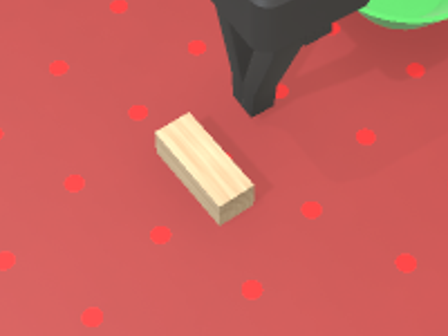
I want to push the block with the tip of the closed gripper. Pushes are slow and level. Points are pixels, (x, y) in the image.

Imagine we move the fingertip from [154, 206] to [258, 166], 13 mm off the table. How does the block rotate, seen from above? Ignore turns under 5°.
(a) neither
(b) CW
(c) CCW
c
